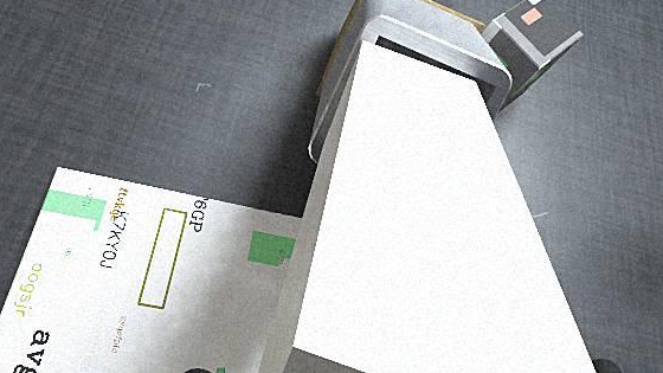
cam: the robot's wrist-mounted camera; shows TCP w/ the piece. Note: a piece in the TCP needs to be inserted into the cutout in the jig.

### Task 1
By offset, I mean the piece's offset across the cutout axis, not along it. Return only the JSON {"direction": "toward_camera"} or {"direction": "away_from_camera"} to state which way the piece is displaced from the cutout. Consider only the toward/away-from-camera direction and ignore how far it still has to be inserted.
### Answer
{"direction": "toward_camera"}

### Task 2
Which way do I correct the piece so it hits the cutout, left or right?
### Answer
right

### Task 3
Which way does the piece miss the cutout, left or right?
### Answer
left

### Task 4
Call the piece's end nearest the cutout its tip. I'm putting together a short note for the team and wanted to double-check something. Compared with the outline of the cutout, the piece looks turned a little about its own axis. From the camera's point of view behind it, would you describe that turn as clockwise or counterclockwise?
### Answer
Counterclockwise

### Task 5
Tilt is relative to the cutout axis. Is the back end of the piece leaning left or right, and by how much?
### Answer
Left, 2°
